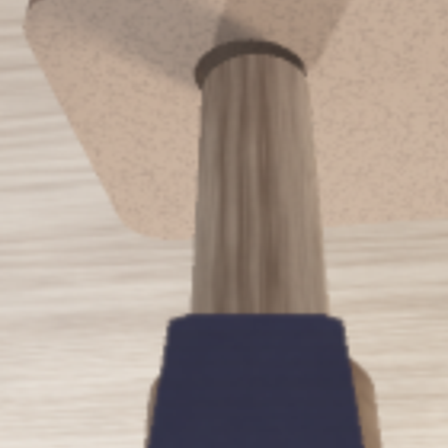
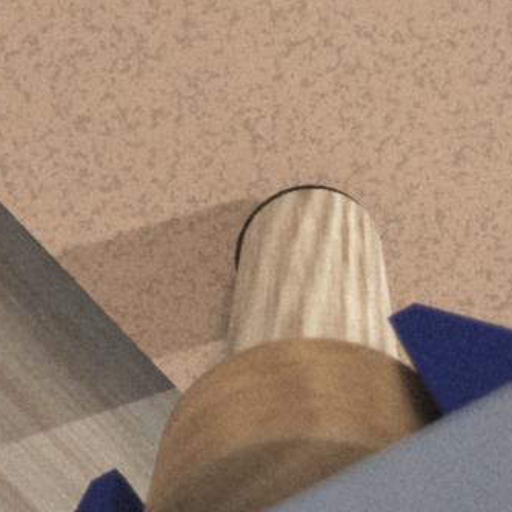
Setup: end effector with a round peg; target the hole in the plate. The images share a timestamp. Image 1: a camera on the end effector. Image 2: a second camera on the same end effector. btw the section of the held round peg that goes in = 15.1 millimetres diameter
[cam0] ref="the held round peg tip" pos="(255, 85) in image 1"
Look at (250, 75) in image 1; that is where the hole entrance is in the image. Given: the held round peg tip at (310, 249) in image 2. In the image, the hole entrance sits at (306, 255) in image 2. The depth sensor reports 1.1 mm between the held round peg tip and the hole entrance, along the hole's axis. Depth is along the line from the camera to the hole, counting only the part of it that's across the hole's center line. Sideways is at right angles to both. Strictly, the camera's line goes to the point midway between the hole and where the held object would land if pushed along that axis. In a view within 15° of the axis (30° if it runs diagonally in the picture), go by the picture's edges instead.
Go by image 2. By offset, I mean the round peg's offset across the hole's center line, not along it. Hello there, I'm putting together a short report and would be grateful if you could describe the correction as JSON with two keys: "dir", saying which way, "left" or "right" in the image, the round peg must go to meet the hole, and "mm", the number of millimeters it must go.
{"dir": "left", "mm": 1}
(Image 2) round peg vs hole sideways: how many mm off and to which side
1 mm, right
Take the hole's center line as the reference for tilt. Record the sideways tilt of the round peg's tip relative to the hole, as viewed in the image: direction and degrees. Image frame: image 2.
Right, 9°
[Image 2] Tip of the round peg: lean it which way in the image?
Left
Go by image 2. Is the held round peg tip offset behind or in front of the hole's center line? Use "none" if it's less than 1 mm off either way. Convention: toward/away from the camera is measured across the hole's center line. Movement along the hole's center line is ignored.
none
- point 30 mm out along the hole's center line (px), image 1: (249, 279)
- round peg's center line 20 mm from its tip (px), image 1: (257, 198)
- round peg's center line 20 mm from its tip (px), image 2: (309, 327)
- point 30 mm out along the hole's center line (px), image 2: (357, 360)
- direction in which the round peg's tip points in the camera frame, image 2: [0.15, -0.50, 0.85]
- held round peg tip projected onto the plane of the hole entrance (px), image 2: (309, 246)
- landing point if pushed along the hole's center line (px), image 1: (255, 79)
